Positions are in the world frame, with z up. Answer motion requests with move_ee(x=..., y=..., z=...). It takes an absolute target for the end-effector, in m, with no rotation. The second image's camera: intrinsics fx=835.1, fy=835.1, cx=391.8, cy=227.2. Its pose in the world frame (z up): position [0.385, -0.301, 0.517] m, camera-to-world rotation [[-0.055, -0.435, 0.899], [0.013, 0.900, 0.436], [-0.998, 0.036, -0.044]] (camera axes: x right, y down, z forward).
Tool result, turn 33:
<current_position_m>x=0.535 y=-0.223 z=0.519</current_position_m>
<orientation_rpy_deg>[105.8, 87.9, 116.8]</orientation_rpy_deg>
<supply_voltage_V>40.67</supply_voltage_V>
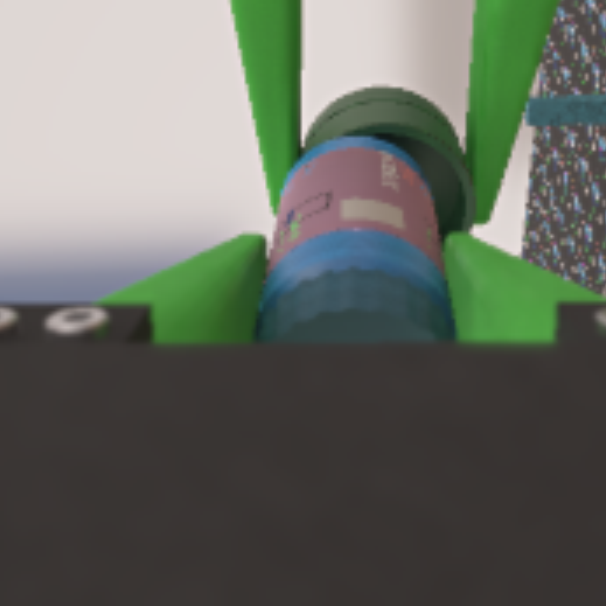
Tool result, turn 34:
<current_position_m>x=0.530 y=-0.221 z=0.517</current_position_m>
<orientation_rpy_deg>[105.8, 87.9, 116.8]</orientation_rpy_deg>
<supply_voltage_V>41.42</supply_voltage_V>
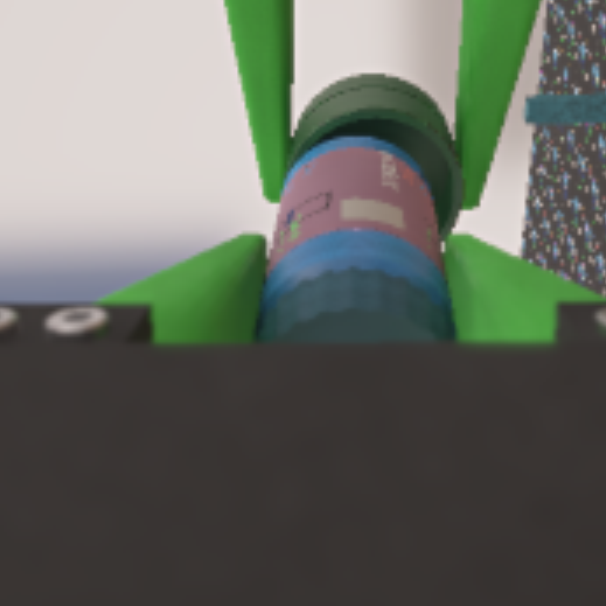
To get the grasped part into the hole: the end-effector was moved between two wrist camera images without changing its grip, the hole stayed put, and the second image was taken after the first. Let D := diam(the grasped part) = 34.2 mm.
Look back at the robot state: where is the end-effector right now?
x=0.530 y=-0.221 z=0.517
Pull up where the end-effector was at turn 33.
x=0.535 y=-0.223 z=0.519
